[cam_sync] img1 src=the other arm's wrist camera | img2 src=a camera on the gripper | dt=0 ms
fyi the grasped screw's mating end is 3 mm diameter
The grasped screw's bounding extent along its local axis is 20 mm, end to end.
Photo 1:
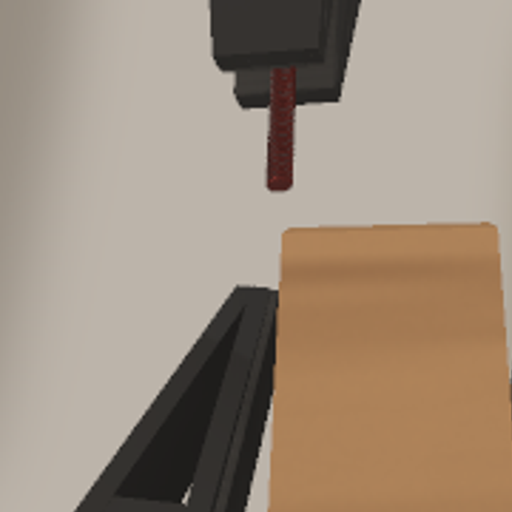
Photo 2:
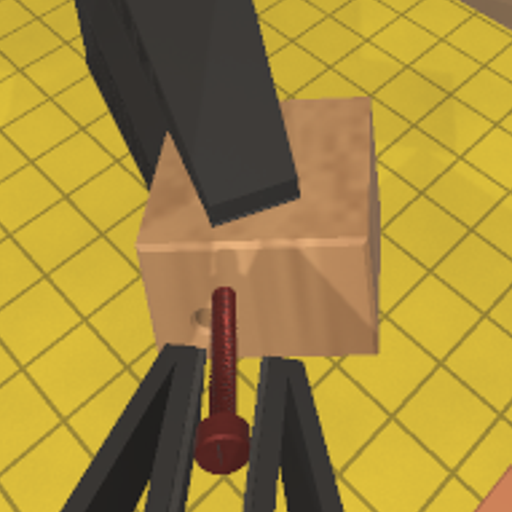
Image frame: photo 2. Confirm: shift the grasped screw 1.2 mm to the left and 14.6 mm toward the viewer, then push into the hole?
Not yet. That move goes the wrong way. Tilt the grasped screw's tail end 7.4° to the left and 2.9° away from the viewer, pivoting on its tip. Move the grasped screw 1.2 mm to the left and 14.6 mm away from the viewer. Then guide it straight in.
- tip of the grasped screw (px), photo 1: [279, 186]
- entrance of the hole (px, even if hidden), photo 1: [413, 249]
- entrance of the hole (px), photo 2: [209, 321]
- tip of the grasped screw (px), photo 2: [223, 295]
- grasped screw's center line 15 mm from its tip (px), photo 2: [223, 408]
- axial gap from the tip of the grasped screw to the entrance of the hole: 8.4 mm
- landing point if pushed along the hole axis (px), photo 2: [233, 240]
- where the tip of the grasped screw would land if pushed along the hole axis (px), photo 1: [274, 269]
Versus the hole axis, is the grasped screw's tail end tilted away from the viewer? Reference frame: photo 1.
yes
